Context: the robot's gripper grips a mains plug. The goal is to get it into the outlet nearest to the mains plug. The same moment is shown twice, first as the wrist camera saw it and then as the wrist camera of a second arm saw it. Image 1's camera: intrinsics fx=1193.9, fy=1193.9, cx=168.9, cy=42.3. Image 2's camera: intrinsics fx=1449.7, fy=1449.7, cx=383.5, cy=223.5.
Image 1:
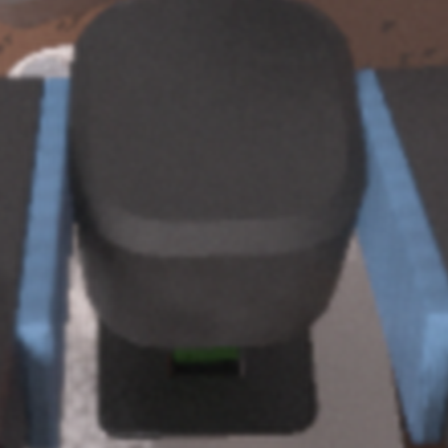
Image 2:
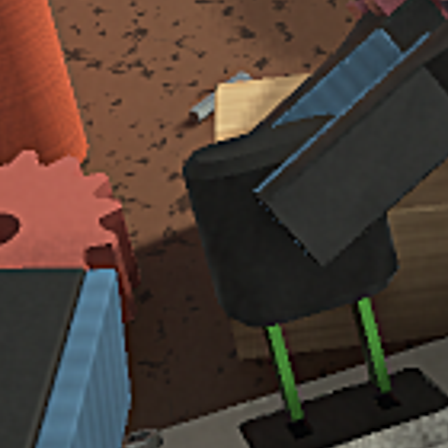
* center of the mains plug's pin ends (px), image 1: (202, 293)
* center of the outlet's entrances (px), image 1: (202, 303)
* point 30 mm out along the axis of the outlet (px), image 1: (212, 164)
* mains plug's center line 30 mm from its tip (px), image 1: (212, 151)
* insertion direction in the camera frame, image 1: [-0.01, 0.57, 0.82]
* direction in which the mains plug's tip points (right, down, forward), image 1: [0.00, 0.56, 0.83]
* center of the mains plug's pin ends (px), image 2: (338, 401)
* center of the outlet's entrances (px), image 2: (343, 414)
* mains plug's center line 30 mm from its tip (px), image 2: (283, 194)
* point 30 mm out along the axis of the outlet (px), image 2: (288, 208)
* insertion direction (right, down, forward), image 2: [0.24, 0.95, 0.21]
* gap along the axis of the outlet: 2.1 mm
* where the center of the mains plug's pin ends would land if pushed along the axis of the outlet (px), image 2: (342, 414)
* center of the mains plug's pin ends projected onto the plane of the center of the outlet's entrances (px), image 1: (201, 301)
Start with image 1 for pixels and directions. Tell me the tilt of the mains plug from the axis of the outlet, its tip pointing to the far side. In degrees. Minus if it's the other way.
0
